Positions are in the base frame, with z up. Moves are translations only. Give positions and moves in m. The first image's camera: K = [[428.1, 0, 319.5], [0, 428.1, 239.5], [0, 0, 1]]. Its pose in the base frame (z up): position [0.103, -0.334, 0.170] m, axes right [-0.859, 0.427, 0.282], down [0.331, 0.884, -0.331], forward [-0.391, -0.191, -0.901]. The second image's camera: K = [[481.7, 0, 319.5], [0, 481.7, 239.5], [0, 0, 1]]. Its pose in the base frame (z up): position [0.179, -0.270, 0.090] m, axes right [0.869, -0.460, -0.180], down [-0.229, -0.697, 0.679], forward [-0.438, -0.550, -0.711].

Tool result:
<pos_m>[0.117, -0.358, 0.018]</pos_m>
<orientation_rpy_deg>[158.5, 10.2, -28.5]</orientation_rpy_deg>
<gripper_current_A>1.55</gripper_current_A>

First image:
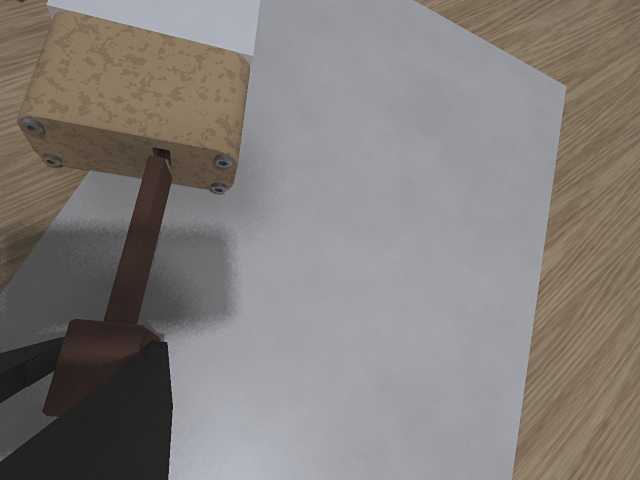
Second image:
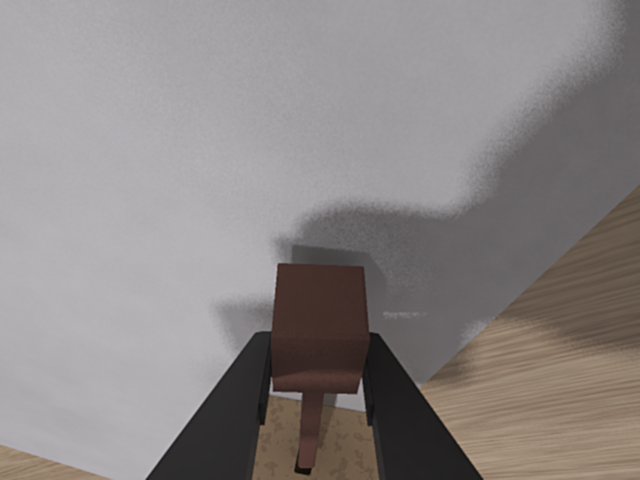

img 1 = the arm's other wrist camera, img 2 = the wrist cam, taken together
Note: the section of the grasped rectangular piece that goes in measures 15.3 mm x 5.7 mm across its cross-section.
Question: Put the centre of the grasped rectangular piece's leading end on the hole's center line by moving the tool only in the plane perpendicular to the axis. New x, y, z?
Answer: [0.117, -0.358, 0.019]
